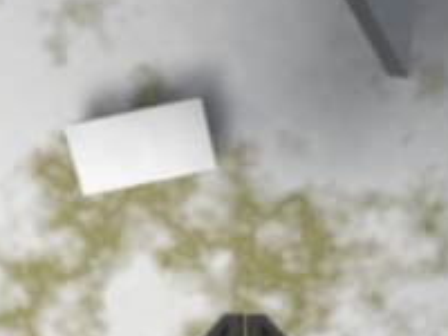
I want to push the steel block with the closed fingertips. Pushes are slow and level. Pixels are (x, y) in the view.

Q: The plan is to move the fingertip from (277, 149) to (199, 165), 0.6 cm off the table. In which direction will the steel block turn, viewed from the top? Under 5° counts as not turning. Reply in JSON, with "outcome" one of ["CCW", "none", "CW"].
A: {"outcome": "CW"}
